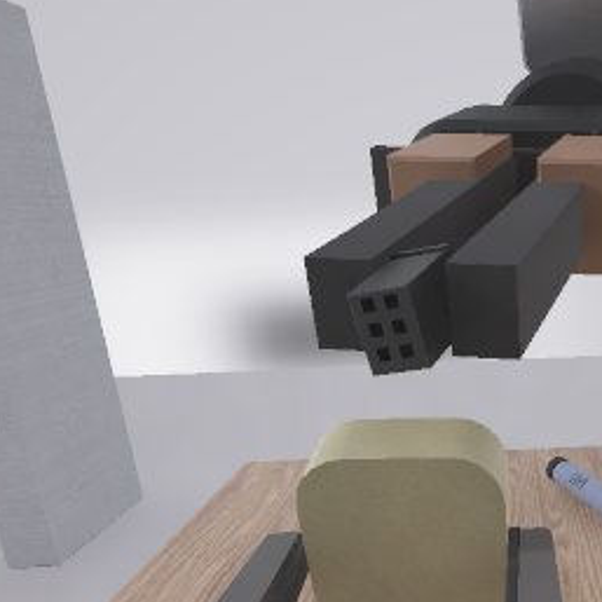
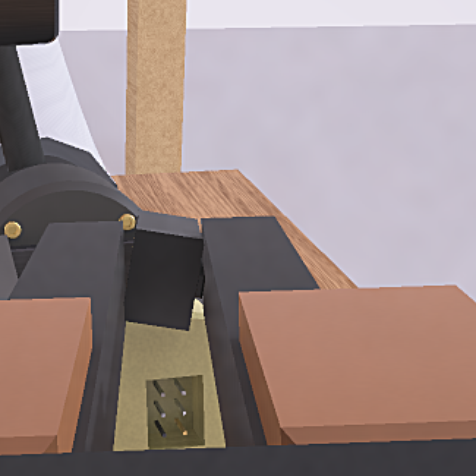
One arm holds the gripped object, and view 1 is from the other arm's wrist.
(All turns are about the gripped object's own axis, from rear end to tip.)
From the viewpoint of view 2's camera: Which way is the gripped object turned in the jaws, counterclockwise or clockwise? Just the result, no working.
Clockwise

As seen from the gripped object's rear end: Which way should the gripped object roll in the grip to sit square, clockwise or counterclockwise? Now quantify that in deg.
11° counterclockwise

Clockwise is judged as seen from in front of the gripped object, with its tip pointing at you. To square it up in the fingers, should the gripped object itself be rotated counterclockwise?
No
